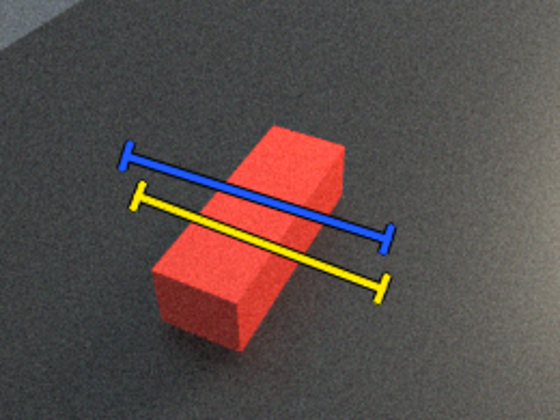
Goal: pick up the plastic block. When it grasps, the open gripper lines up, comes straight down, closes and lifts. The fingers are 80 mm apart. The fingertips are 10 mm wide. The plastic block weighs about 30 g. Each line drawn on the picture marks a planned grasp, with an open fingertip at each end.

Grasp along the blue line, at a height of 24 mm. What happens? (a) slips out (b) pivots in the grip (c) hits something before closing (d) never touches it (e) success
d
